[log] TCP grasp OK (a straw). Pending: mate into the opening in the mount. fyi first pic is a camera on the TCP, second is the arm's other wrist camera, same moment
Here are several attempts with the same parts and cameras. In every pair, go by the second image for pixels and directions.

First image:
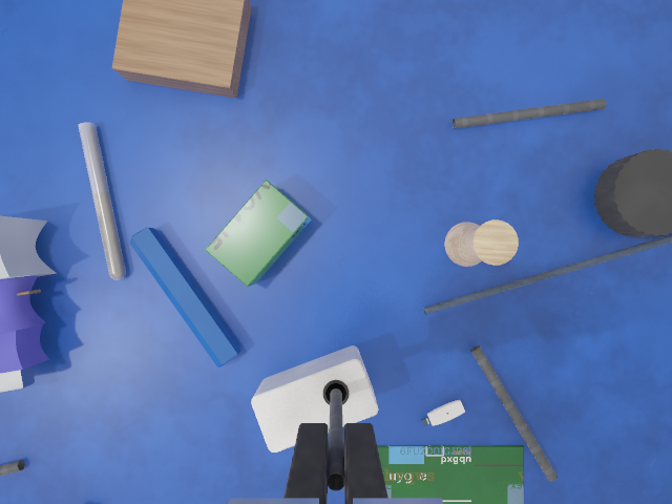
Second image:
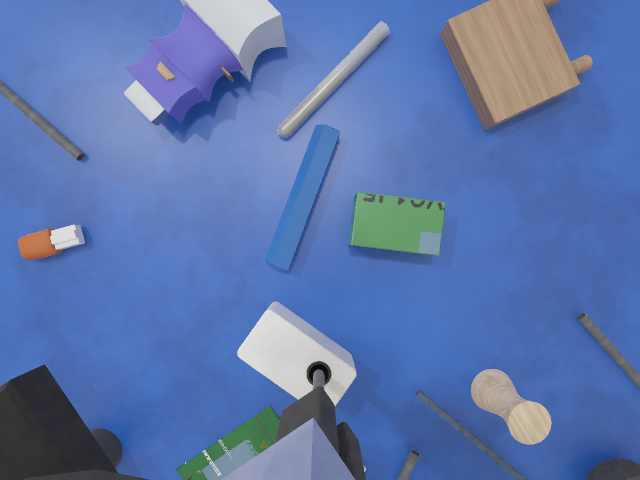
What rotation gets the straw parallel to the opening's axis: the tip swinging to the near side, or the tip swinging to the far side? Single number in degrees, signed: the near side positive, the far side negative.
0.0

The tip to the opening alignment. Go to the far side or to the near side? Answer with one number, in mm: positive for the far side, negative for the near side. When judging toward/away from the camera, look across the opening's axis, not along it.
0.0

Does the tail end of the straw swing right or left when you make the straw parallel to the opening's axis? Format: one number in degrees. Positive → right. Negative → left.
0.0
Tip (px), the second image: x=318, y=374
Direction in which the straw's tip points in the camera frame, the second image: [0.00, 0.00, 1.00]

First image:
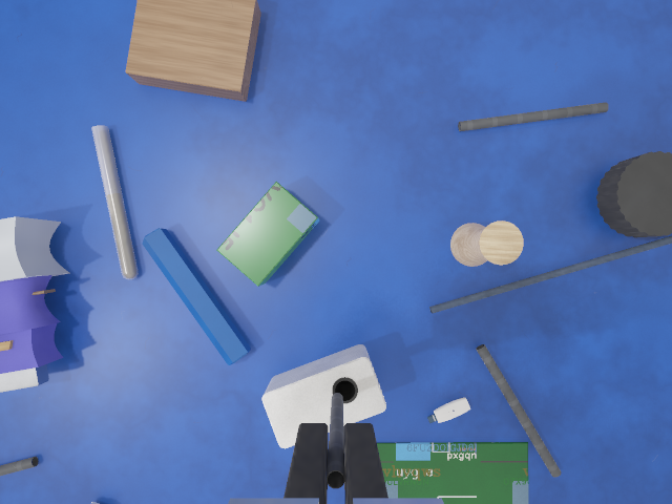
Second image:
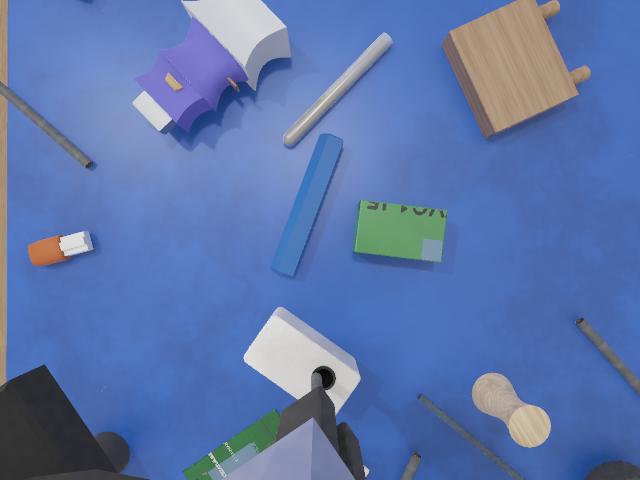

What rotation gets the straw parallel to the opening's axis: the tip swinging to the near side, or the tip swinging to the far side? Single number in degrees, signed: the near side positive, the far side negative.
1.3

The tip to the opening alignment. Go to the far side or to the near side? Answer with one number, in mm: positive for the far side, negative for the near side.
2.3

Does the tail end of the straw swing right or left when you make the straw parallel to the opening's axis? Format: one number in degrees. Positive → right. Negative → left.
-1.1
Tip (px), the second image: x=316, y=378
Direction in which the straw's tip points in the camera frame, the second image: [-0.02, 0.02, 1.00]
